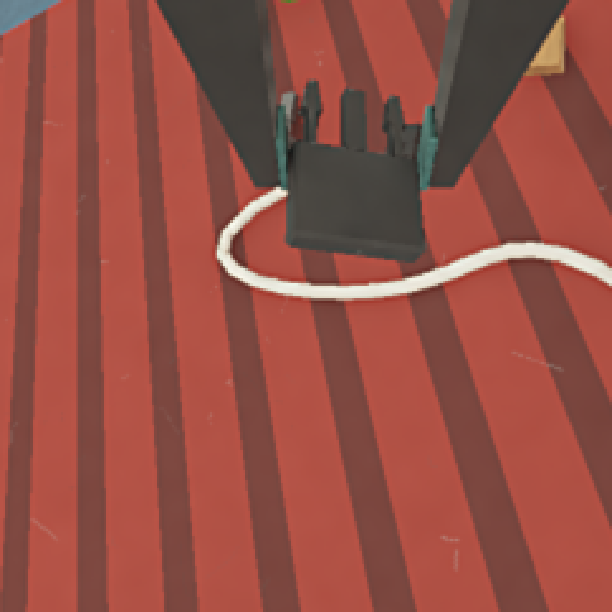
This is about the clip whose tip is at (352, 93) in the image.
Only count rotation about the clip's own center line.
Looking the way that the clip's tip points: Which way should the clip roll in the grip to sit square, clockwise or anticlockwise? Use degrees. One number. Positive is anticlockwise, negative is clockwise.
17.2

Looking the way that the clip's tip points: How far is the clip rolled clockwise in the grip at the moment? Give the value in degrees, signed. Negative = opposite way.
17.2

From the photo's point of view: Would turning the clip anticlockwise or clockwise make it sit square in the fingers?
anticlockwise
